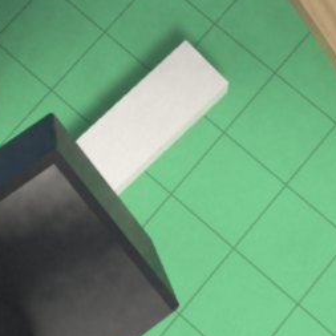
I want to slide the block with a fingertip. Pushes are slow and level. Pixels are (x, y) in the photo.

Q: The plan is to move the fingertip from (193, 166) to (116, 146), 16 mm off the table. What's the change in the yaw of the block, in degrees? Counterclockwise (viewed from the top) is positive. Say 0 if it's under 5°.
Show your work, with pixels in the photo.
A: In the photo, it goes mostly left.
The center of mass is at (147, 122).
The push's line passes below the center of mass.
Pushing left, below the center of mass, turns it clockwise.
Answer: -27
